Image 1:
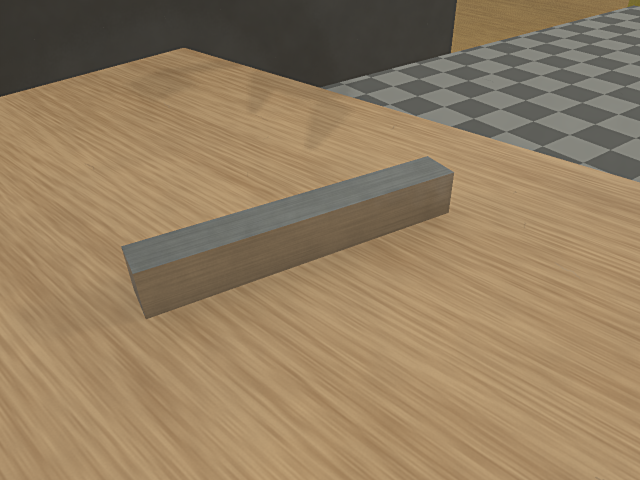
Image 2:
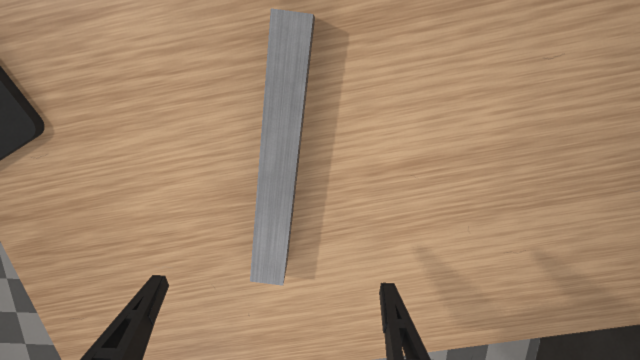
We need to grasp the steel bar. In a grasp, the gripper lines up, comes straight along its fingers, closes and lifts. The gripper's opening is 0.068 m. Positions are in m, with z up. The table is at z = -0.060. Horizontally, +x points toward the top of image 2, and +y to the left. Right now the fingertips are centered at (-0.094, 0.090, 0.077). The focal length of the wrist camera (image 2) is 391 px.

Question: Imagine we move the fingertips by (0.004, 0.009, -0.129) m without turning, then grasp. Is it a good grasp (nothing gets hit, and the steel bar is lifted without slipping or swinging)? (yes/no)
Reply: yes
